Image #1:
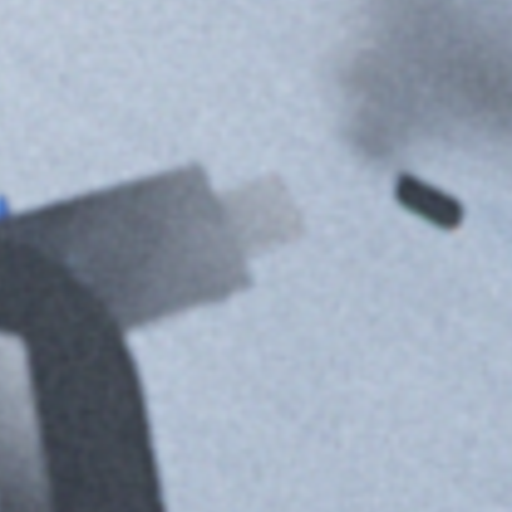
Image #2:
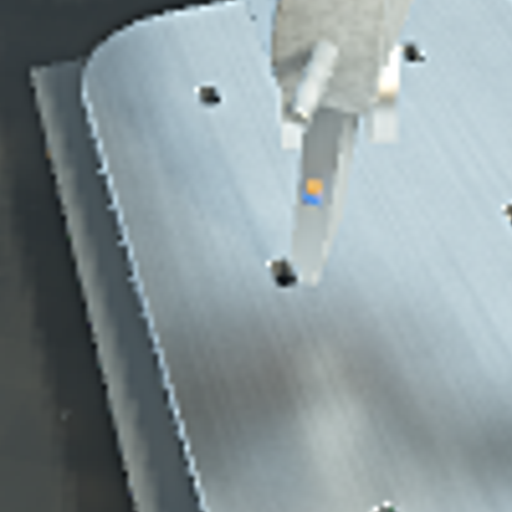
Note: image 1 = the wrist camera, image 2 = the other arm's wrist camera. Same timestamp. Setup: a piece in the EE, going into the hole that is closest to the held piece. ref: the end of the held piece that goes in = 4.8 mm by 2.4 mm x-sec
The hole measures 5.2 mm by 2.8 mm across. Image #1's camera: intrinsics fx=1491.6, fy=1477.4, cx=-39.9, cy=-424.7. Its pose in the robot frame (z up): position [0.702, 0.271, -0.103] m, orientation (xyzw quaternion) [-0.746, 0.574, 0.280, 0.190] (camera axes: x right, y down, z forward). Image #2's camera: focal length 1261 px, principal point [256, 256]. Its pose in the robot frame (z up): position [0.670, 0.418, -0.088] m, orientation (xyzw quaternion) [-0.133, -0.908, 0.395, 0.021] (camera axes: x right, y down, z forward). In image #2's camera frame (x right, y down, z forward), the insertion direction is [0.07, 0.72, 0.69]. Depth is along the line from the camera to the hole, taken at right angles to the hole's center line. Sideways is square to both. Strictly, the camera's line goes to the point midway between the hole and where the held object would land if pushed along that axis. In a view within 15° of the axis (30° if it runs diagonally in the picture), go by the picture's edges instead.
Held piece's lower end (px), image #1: [285, 207]
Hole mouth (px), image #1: [427, 202]
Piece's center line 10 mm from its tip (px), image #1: [184, 240]
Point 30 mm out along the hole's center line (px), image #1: [222, 391]
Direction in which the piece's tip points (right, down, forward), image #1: [0.82, 0.02, 0.57]
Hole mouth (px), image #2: [283, 272]
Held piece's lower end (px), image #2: [312, 269]
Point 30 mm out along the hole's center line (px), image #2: [269, 91]
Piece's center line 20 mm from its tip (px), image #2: [324, 179]
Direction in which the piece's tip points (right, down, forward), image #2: [-0.03, 0.52, 0.86]
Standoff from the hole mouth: 6.8 mm
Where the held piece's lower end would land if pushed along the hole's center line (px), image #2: [314, 306]
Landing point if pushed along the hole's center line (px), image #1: [327, 175]
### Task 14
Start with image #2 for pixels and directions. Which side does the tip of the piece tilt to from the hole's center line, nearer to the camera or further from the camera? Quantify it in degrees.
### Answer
16 deg further
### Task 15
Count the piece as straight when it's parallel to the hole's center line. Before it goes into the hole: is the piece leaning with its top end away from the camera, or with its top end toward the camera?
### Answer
toward
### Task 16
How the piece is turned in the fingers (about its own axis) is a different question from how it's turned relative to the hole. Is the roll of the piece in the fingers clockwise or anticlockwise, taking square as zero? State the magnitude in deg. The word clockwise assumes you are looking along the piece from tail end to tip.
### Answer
23 deg clockwise
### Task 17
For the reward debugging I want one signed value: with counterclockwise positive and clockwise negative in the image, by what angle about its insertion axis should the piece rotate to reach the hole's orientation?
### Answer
35°
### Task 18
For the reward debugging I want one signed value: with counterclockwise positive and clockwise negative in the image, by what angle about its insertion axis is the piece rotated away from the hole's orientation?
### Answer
-35°
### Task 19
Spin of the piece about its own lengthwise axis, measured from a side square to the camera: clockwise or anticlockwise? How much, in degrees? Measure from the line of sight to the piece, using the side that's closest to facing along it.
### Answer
Can't tell exactly from this view: somewhere between 20 deg clockwise and 28 deg anticlockwise. A closer look or another angle would help.
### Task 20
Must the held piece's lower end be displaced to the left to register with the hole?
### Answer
Yes
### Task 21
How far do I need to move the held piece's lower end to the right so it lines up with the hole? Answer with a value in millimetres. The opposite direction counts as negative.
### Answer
-3.9
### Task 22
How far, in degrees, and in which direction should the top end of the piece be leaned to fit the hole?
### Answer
5° to the left
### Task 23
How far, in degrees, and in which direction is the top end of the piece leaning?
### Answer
5° to the right
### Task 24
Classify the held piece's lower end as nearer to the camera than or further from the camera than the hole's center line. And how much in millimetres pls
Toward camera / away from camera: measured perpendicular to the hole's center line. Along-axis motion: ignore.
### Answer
6.8 mm nearer
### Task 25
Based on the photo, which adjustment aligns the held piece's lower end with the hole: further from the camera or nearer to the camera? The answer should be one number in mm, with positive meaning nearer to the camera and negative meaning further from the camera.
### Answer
-6.8
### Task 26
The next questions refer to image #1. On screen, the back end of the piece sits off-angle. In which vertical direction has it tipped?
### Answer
Up
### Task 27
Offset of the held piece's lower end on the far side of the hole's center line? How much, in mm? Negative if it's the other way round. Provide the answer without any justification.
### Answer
5.4
